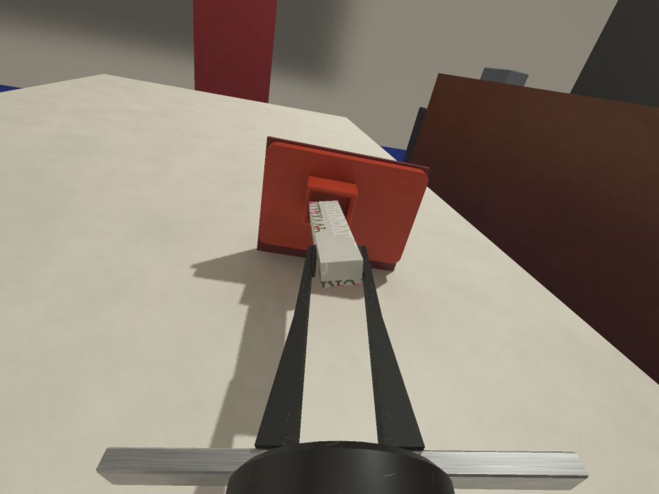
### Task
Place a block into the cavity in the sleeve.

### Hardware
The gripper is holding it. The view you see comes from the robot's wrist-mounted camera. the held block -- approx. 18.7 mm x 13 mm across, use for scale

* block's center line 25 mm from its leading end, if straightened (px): [323, 227]
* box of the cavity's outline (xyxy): [307, 192, 351, 226]

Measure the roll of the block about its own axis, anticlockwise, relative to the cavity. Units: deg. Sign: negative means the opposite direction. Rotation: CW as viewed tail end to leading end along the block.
11.4

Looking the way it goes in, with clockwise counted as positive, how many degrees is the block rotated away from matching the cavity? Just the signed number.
-11.4
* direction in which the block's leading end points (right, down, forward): [-0.12, -0.46, 0.88]

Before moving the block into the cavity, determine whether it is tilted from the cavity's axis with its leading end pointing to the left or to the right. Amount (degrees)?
6.1° left

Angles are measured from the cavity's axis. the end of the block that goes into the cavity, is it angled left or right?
left
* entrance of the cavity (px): [329, 210]

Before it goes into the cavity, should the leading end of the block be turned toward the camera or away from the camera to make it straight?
toward
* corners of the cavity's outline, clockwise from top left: [312, 192], [351, 199], [344, 226], [307, 220]
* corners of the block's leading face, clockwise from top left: [308, 201], [337, 200], [337, 218], [309, 220]
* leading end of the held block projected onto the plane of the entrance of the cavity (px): [323, 208]
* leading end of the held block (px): [323, 210]
